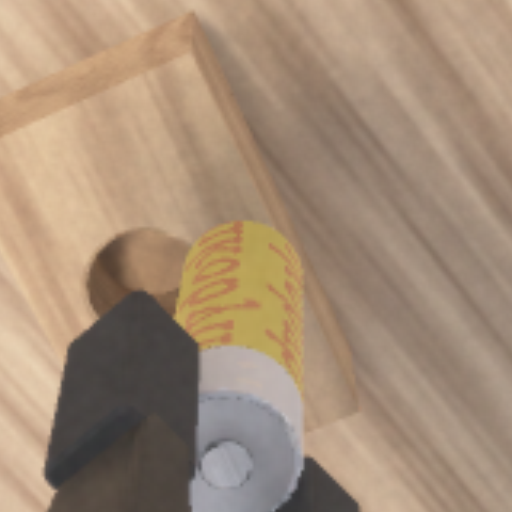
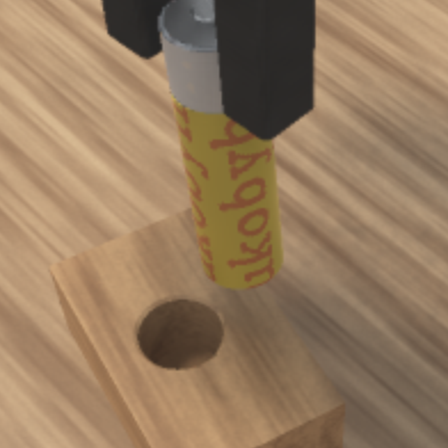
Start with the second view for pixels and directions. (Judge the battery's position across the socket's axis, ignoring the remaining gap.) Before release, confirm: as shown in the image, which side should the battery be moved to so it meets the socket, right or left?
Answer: Left
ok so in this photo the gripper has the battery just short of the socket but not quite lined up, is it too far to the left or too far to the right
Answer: too far to the right
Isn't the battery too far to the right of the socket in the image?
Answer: Yes
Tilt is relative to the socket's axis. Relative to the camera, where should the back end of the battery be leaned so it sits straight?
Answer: Toward the camera
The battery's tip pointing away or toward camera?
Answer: toward
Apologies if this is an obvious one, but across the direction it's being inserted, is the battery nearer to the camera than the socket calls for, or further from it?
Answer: further
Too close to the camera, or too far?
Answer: Too far.
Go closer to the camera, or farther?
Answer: Closer.
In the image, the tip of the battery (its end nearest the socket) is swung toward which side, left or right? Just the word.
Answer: right
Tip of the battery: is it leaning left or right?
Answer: Right.
